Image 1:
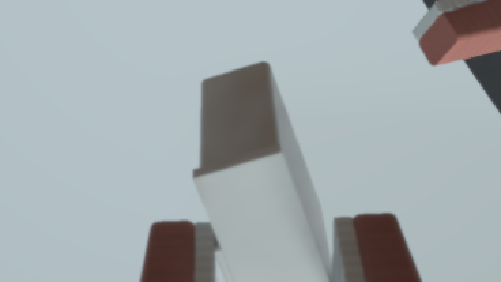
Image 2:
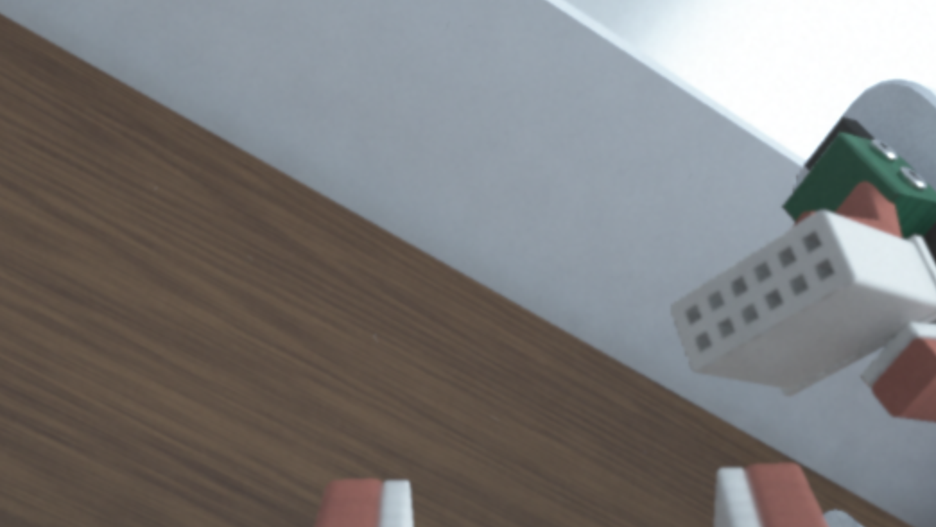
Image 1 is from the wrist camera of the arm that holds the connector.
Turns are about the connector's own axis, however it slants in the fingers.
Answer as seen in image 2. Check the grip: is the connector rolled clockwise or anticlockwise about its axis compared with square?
Clockwise
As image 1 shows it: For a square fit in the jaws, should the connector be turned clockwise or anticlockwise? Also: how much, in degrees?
17 degrees clockwise
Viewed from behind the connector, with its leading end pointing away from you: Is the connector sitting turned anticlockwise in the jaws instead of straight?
Yes
